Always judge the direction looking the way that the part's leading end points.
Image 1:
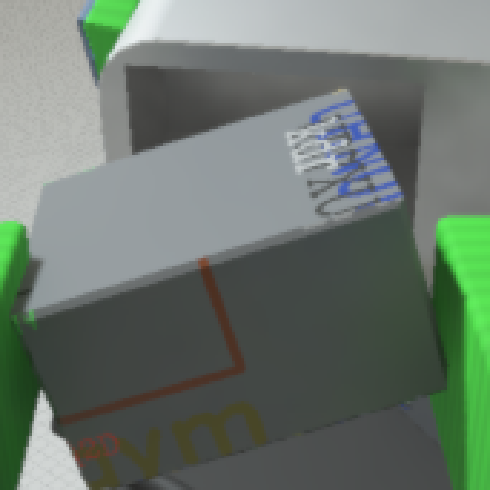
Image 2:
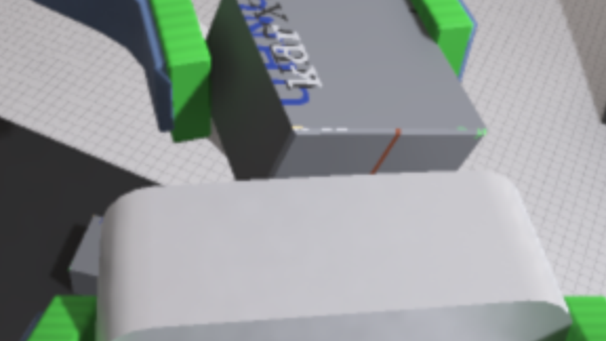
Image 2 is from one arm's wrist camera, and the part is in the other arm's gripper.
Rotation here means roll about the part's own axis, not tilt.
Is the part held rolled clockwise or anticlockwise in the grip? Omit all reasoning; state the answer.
Anticlockwise
